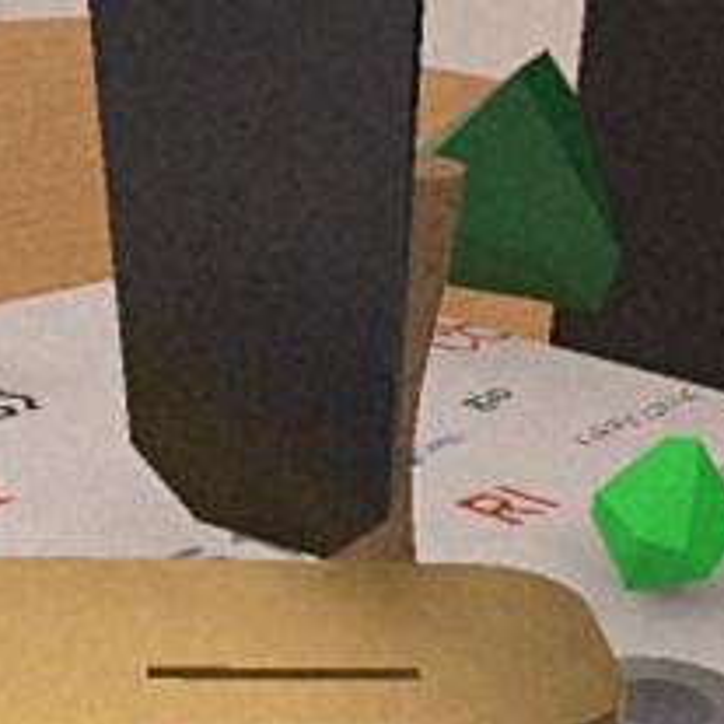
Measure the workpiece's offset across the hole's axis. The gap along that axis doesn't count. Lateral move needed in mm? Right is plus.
2.7 mm
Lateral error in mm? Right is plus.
-2.7 mm
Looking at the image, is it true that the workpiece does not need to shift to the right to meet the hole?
No
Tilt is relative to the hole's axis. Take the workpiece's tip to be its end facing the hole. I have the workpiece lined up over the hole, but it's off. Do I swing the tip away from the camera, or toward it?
Toward the camera.
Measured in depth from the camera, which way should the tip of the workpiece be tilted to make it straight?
Toward the camera
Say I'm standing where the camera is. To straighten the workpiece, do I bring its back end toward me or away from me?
Away
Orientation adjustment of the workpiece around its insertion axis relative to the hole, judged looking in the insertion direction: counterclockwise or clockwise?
counterclockwise
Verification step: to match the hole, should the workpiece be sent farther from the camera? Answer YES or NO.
NO
